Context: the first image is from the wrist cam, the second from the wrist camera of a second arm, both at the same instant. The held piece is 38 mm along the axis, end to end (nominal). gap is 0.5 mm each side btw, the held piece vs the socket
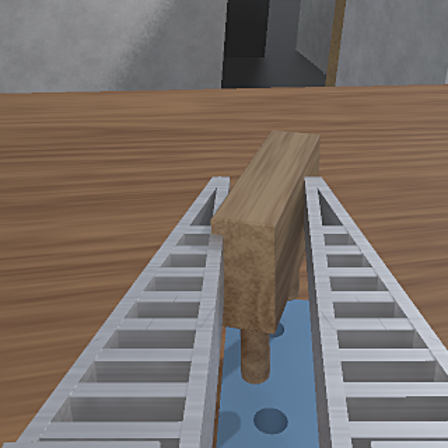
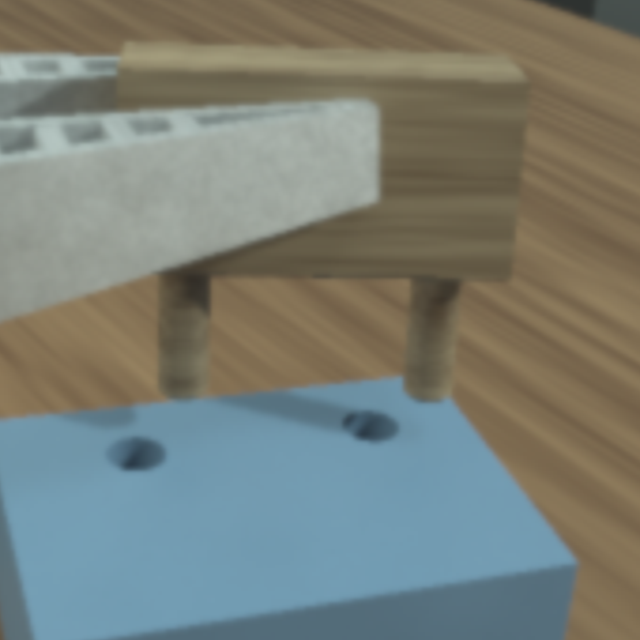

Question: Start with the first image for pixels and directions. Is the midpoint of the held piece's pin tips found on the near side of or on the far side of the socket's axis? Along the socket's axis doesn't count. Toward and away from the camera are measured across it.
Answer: far side

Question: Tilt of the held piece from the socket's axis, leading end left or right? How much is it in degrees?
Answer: right, 5°

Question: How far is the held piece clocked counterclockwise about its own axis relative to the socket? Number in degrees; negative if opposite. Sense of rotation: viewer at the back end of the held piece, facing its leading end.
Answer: -15

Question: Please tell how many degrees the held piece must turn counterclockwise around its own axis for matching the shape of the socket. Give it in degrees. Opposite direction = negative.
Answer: 15

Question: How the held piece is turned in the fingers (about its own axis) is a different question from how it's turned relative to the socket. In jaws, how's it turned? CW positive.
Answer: +14°

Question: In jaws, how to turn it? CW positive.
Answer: -14°
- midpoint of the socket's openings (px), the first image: [270, 370]
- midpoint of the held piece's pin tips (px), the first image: [272, 332]
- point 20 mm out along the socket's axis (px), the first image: [279, 288]
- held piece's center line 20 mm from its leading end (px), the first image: [272, 249]
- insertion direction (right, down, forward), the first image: [-0.10, 0.94, 0.33]
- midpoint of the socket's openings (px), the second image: [257, 439]
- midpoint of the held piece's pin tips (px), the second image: [305, 393]
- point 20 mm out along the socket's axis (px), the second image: [268, 278]
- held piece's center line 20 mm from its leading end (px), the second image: [314, 222]
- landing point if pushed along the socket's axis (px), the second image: [302, 434]
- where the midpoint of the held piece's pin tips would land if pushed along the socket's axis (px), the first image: [270, 353]
